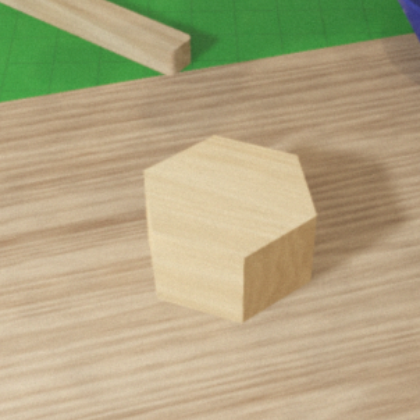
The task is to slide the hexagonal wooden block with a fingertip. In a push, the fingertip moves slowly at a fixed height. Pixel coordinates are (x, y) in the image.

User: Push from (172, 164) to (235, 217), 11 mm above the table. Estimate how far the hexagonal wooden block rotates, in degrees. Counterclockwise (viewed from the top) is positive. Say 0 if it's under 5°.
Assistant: -19
